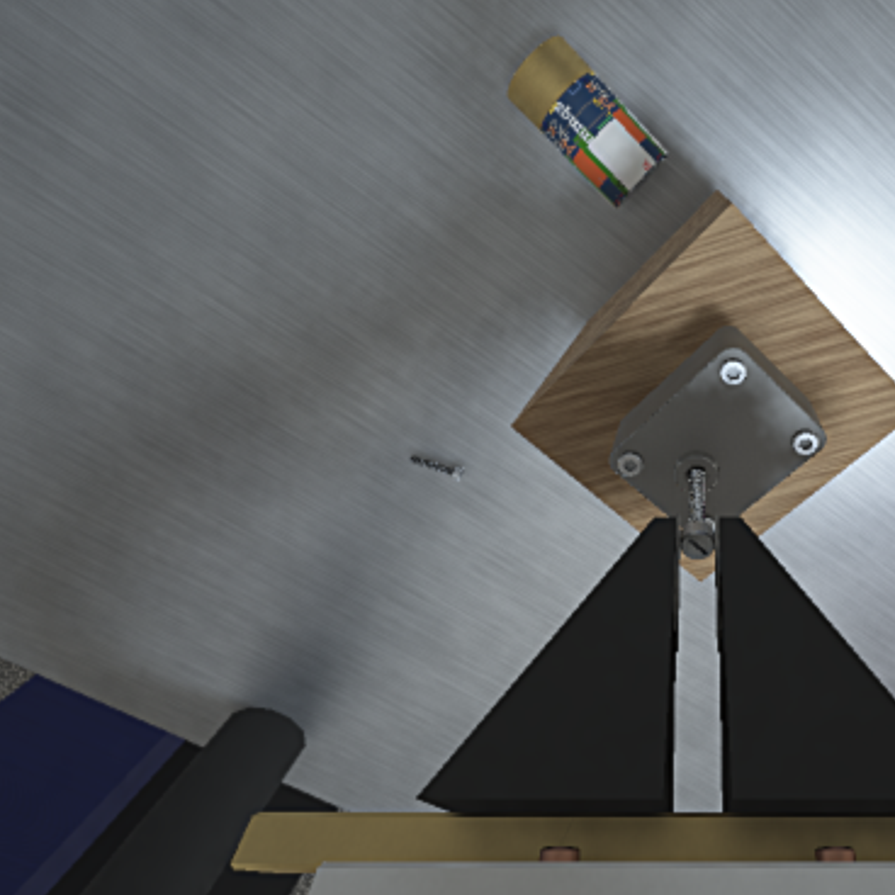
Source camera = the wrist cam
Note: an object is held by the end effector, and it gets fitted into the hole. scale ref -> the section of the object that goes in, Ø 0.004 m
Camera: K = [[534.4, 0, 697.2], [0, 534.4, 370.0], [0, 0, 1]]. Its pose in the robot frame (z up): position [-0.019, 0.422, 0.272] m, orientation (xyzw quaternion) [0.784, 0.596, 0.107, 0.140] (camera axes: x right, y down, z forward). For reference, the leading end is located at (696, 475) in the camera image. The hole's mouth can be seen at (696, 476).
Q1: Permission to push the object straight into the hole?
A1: Yes. It's lined up and straight, so guide it straight in.
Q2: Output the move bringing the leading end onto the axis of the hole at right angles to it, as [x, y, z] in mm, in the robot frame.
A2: [0.2, -0.2, 0.0]
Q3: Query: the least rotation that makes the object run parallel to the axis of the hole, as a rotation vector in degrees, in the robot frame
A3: [0, 0, 0]
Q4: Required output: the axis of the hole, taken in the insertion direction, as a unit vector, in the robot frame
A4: [0.00, 0.00, -1.00]
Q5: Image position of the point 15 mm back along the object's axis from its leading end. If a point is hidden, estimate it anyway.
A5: (697, 509)
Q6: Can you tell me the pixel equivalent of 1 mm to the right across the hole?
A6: 3.8
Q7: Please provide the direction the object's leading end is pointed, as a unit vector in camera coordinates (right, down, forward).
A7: [-0.01, -0.35, 0.94]
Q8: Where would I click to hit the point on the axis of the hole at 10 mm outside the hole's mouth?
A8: (696, 497)
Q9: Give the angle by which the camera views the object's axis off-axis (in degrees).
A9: 32°
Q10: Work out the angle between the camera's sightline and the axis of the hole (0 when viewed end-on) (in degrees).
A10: 32°
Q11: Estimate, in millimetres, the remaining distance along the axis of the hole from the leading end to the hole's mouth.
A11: 0.2 mm
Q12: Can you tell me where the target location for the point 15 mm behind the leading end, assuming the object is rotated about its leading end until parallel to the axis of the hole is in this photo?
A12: (696, 509)
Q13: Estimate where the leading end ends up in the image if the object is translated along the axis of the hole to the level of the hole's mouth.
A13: (696, 475)
